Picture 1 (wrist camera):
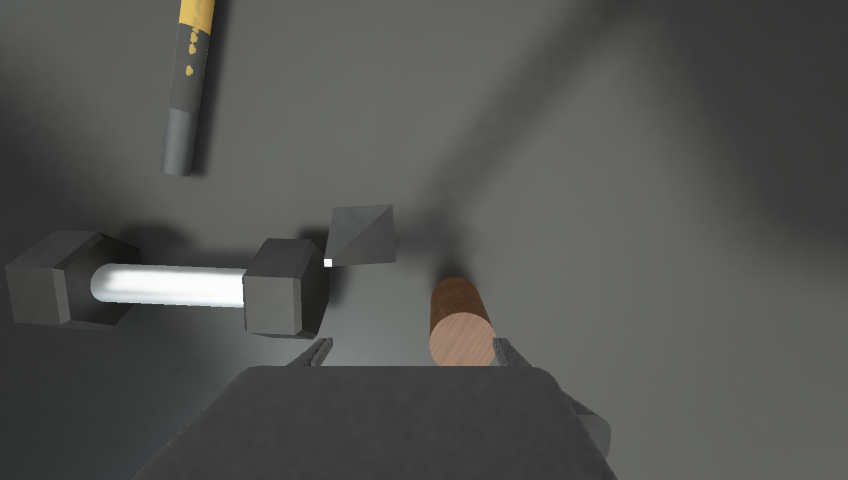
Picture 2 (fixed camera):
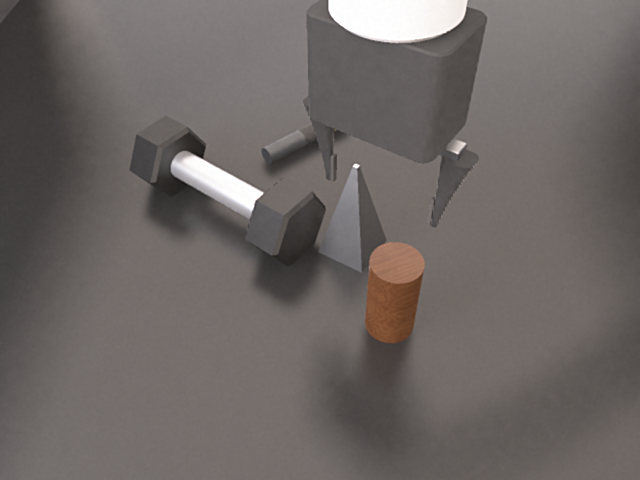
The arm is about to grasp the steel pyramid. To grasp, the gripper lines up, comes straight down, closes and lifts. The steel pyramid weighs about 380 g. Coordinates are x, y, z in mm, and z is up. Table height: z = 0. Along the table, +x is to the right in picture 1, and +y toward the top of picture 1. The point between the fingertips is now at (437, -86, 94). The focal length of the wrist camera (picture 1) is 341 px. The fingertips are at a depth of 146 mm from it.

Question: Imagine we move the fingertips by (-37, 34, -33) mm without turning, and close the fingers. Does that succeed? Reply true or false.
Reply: true
